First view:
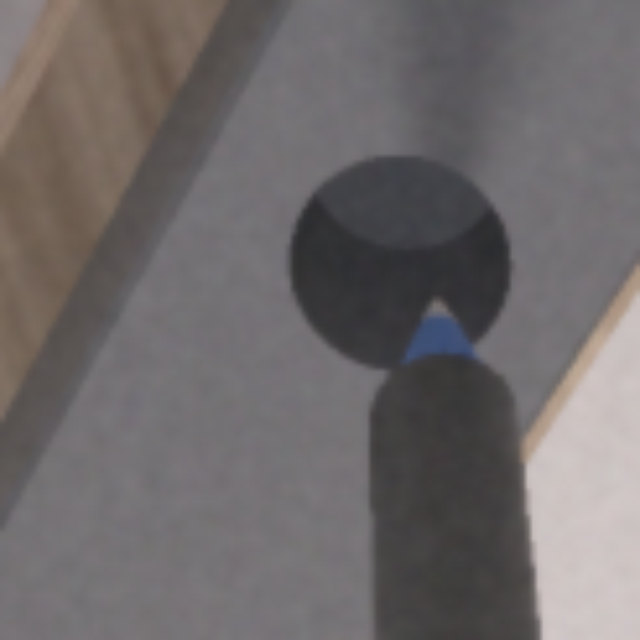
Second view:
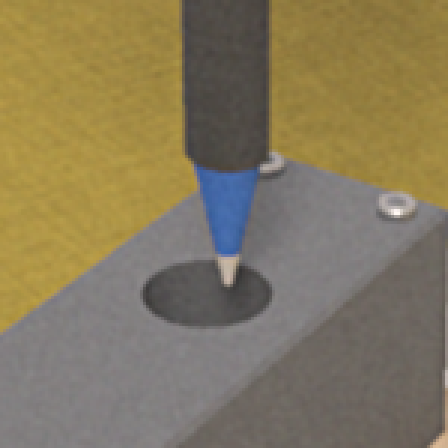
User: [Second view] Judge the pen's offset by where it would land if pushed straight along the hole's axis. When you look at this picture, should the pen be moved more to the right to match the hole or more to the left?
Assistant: left

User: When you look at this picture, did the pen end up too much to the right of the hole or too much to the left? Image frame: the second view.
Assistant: right

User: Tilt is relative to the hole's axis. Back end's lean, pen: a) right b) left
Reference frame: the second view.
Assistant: a

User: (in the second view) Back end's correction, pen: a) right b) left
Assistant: b

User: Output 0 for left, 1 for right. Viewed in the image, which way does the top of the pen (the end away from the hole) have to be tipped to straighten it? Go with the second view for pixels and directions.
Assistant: 0

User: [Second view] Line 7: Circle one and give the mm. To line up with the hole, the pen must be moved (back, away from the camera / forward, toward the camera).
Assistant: Back, away from the camera, 2 mm

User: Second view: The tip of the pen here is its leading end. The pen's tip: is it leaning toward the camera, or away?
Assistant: away

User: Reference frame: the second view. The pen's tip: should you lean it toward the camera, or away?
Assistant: toward

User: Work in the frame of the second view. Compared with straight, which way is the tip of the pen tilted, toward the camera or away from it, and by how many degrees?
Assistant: Away from the camera, 2°
